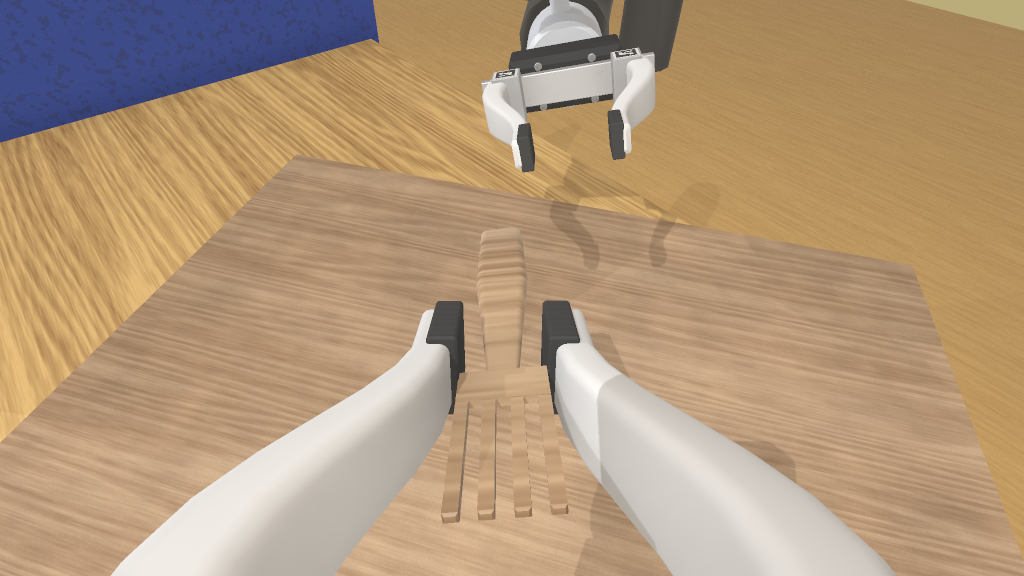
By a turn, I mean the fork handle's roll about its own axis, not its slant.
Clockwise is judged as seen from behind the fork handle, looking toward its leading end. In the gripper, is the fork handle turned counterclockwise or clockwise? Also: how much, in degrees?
counterclockwise, 5°
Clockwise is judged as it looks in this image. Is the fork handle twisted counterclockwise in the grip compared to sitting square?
yes
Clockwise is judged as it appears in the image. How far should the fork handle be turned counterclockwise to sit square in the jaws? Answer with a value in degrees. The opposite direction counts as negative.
-5
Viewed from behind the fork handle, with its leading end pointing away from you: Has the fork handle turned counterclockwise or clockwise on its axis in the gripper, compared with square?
counterclockwise
